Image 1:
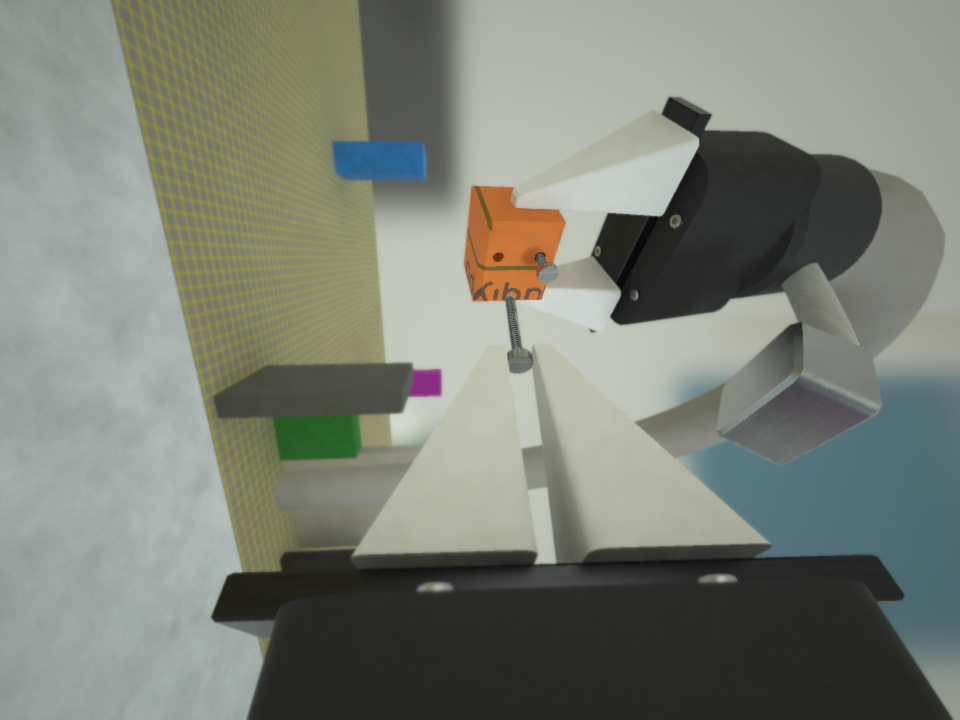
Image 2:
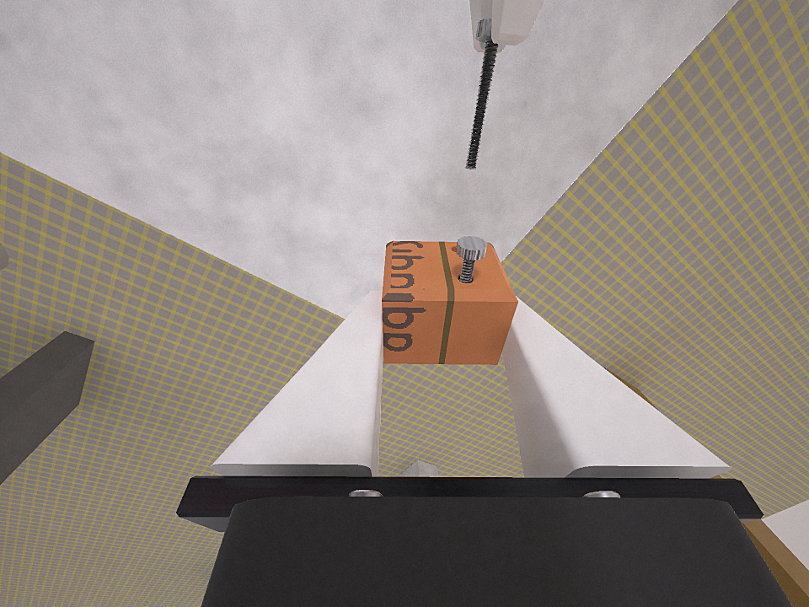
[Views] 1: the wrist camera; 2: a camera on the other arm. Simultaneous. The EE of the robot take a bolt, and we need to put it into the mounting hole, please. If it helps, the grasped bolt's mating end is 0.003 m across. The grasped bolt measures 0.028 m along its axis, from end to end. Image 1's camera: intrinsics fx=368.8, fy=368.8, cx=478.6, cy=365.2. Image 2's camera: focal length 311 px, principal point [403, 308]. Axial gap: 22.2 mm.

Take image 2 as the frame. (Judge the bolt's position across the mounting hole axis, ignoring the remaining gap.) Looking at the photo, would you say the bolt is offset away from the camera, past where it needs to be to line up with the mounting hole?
Yes
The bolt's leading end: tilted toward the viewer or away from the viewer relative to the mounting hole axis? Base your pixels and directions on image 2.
Toward
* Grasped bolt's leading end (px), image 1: [510, 299]
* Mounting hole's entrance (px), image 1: [498, 257]
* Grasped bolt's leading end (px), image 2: [470, 168]
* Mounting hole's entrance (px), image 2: [457, 248]
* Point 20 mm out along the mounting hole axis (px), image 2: [468, 178]
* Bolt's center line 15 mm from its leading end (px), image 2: [482, 96]
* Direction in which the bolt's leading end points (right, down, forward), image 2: [-0.08, 0.85, 0.52]
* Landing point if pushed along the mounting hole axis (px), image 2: [458, 247]
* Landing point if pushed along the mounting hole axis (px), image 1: [495, 256]
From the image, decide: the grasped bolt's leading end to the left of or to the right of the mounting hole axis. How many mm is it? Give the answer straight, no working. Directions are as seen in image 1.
0.8 mm left
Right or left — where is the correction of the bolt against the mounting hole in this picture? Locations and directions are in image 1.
Right
